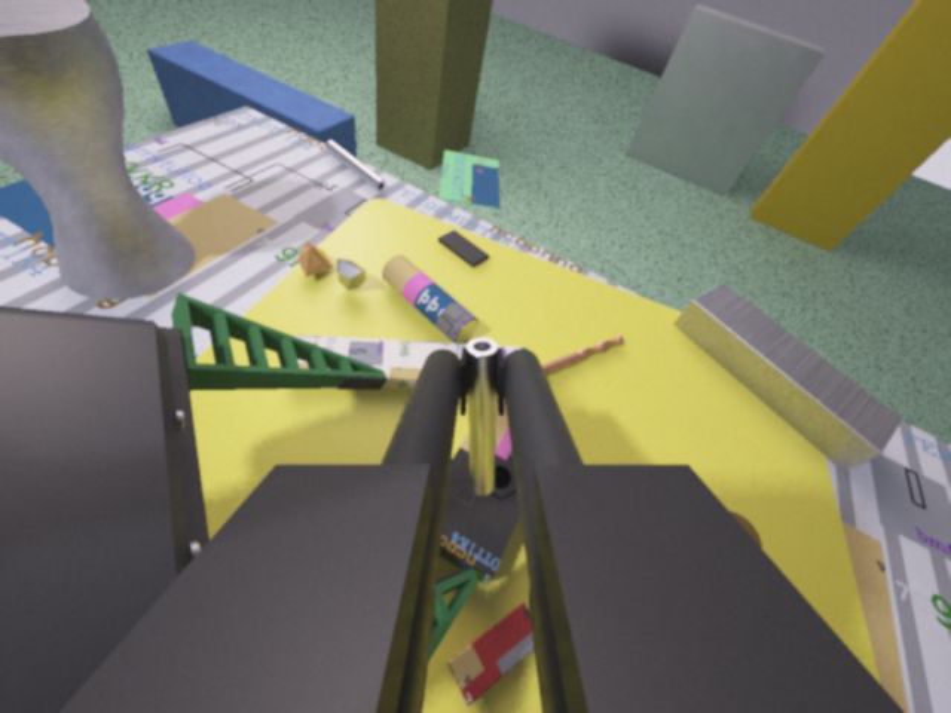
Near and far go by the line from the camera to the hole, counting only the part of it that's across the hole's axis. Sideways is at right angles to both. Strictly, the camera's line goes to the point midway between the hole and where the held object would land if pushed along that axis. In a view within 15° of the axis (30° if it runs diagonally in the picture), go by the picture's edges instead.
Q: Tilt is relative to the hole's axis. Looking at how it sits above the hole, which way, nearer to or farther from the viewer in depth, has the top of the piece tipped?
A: Away from the viewer
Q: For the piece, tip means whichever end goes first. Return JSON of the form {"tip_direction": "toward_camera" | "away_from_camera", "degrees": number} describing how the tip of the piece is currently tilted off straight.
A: {"tip_direction": "toward_camera", "degrees": 9}
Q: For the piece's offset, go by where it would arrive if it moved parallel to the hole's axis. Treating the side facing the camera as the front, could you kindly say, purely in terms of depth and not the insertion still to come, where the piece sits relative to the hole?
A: In front of it
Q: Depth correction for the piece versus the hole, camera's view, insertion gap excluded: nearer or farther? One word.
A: farther
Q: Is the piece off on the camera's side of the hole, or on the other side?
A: the camera's side
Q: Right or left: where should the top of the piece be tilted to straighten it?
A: right
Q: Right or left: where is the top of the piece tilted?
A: left
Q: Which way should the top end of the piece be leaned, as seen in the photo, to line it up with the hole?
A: Right
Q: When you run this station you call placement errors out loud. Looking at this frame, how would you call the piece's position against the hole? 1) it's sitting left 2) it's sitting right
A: 1
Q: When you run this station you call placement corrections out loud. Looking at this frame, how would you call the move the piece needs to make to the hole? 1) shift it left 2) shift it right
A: 2
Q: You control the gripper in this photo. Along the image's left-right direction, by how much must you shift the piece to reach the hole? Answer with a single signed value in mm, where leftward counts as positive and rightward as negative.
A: -4.8 mm
